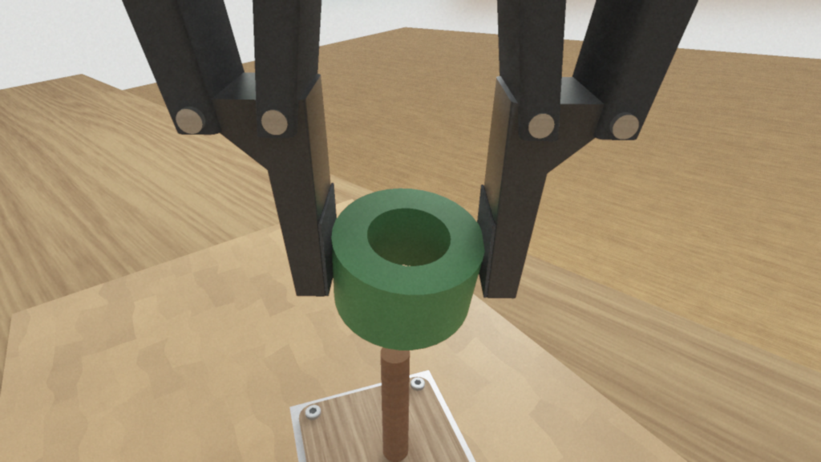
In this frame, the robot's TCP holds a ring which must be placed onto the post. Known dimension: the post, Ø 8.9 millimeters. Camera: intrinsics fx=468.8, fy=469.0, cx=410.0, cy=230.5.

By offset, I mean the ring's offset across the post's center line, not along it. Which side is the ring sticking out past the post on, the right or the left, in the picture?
right
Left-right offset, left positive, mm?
-2 mm
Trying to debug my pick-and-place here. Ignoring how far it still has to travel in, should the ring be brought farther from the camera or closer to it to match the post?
Farther
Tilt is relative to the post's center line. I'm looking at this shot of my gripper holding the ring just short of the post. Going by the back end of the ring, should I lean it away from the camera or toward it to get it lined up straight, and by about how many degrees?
Away from the camera, 13°
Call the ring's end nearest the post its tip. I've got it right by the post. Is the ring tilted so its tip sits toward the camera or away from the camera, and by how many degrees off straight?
Tip away from the camera, 13°
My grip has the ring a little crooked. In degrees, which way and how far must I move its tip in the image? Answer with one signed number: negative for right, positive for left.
-4°
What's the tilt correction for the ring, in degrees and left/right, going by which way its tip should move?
4° right
